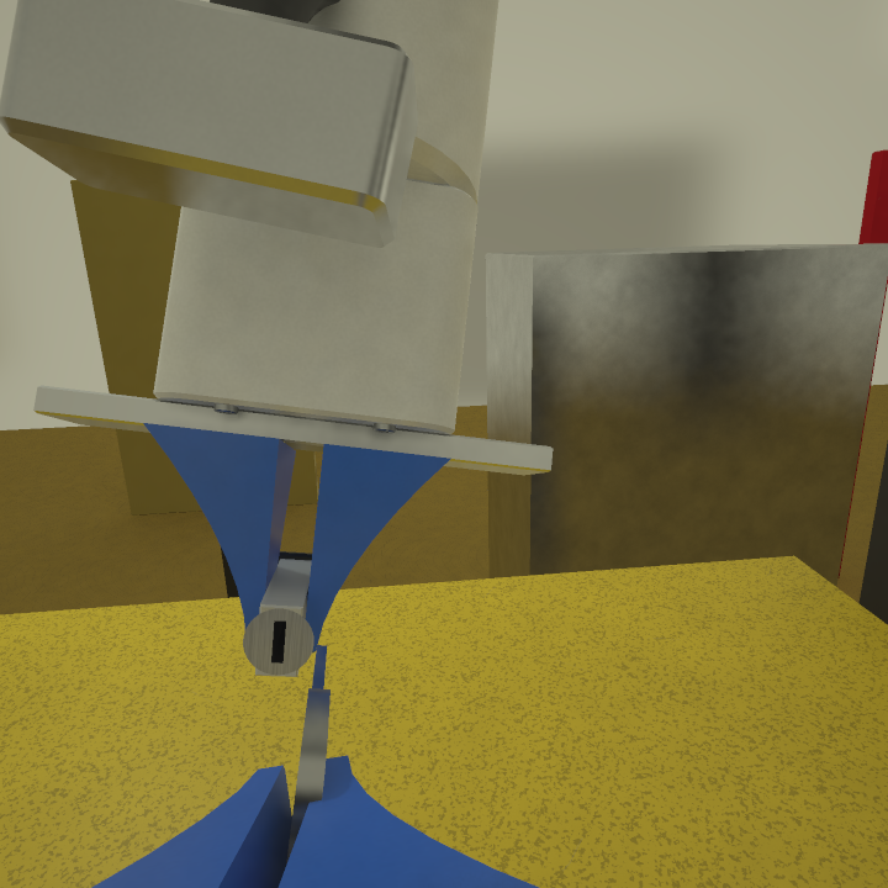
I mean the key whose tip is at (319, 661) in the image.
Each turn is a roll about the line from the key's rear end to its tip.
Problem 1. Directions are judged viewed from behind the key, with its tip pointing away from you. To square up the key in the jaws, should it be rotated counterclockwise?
Yes
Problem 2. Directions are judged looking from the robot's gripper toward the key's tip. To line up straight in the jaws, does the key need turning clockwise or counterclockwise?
Counterclockwise
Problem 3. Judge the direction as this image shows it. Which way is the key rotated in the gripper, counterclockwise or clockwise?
Clockwise
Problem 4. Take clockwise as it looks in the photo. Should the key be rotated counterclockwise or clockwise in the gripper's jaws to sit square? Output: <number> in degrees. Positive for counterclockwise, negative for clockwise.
14
